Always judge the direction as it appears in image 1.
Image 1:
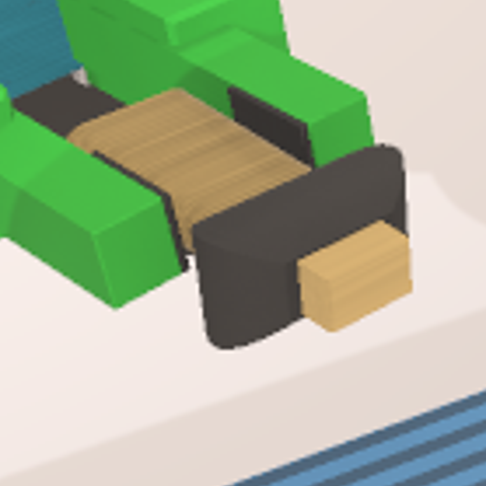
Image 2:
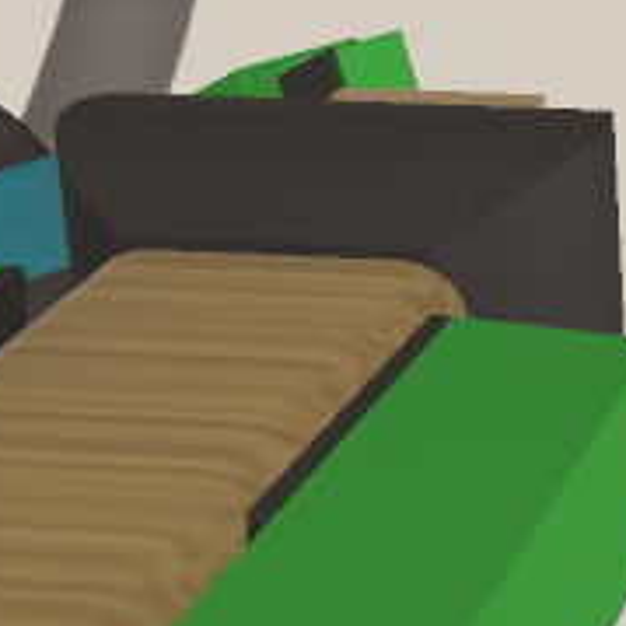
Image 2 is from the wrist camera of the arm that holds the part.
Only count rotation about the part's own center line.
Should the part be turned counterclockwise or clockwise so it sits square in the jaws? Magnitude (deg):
4° counterclockwise
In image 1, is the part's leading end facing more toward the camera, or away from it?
toward
